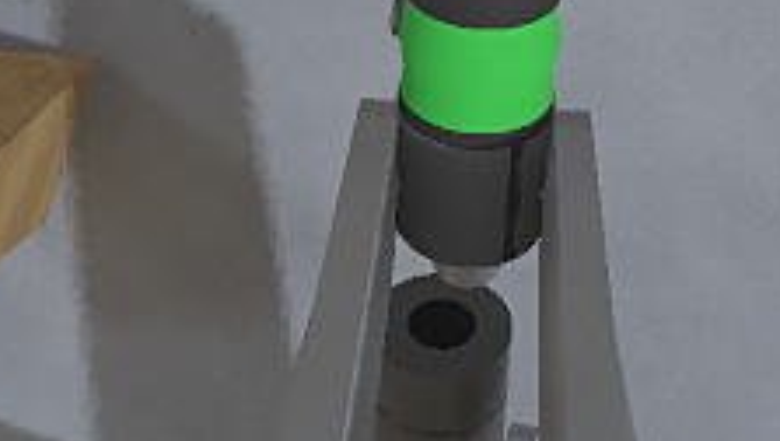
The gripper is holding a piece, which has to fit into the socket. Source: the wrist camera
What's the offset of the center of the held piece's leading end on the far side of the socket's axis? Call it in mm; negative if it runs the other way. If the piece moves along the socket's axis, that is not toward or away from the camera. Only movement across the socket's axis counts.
-2.7
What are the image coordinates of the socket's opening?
(441, 323)
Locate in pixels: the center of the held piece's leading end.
(466, 265)
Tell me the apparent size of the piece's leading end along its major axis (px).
67 px
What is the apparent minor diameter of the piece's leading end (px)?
47 px
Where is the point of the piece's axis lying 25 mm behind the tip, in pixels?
(479, 44)
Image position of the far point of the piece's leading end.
(467, 241)
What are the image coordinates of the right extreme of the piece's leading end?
(499, 266)
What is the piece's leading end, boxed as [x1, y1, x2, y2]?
[432, 241, 499, 289]
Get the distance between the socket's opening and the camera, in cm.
13.7 cm
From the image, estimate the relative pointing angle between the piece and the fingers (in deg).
89°
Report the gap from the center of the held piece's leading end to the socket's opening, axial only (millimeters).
10.3 mm
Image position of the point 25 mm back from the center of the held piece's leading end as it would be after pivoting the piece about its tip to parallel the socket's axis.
(479, 42)
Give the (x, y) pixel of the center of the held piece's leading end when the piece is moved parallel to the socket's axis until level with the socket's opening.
(461, 344)
